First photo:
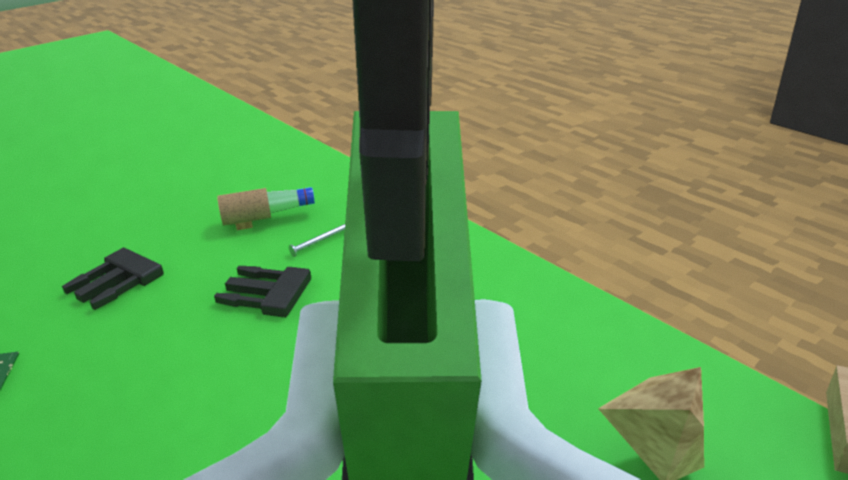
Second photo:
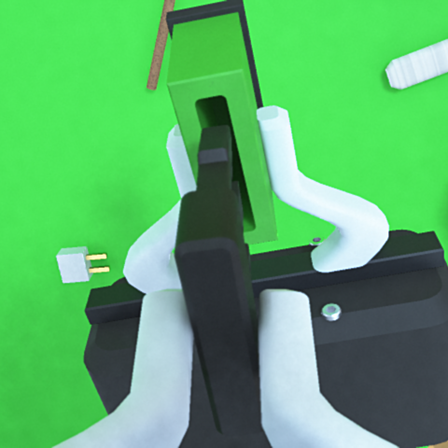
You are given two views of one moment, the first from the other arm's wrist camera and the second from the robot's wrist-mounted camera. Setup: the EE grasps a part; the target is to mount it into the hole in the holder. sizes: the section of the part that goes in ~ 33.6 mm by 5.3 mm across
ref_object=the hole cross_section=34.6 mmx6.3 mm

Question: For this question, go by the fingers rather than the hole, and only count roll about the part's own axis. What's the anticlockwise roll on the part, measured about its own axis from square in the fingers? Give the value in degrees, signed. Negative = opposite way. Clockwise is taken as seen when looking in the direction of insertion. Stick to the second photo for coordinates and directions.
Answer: +9

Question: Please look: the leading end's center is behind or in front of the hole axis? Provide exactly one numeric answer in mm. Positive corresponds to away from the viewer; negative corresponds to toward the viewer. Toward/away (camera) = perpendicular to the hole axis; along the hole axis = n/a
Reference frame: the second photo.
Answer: 0.0

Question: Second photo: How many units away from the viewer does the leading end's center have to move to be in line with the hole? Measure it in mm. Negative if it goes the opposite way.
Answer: 0.0

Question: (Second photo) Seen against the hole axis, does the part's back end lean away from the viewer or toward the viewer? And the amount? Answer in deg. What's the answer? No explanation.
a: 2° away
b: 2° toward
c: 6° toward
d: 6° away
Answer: c

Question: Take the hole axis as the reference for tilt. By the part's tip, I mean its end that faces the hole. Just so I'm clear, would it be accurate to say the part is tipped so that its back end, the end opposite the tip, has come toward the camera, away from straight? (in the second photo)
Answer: Yes

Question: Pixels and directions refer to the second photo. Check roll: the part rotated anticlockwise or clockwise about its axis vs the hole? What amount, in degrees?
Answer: clockwise, 3°

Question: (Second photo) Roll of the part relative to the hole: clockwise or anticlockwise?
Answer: clockwise
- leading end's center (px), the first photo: (404, 164)
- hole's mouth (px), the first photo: (406, 221)
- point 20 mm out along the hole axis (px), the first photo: (406, 82)
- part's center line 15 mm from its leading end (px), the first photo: (403, 36)
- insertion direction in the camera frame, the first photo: [-0.02, 0.66, 0.75]
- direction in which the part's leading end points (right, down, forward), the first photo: [-0.01, 0.73, 0.68]
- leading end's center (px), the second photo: (227, 195)
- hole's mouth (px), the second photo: (227, 170)
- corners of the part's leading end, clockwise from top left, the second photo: (200, 128), (229, 124), (250, 255), (225, 258)
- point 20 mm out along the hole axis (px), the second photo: (229, 229)
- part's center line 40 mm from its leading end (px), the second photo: (226, 333)
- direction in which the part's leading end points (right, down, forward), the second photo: [-0.03, -0.54, 0.84]
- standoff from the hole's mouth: 9.2 mm
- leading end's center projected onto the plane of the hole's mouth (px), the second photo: (226, 170)
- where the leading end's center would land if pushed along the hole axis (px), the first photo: (404, 221)

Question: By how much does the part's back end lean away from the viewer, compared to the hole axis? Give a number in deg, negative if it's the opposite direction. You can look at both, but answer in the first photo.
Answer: +6

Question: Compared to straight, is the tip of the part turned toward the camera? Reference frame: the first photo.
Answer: Yes
